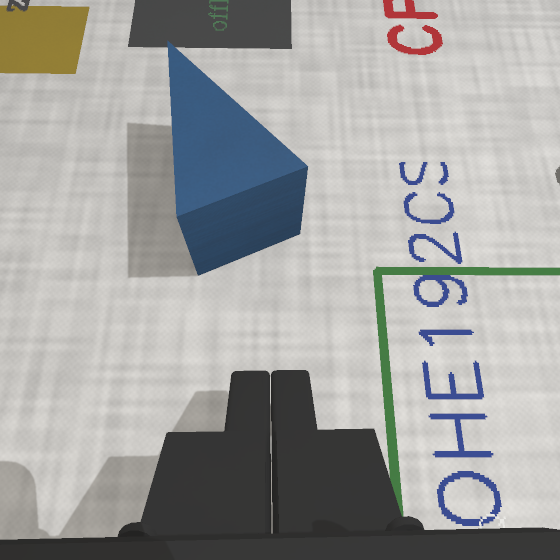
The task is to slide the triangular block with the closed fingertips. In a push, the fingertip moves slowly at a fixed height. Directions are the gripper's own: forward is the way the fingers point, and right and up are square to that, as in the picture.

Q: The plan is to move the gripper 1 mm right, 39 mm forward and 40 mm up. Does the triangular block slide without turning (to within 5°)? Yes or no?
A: No

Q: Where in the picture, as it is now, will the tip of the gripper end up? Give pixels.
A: [270, 199]

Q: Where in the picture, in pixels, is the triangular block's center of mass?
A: [222, 176]

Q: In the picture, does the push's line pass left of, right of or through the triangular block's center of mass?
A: Right of it
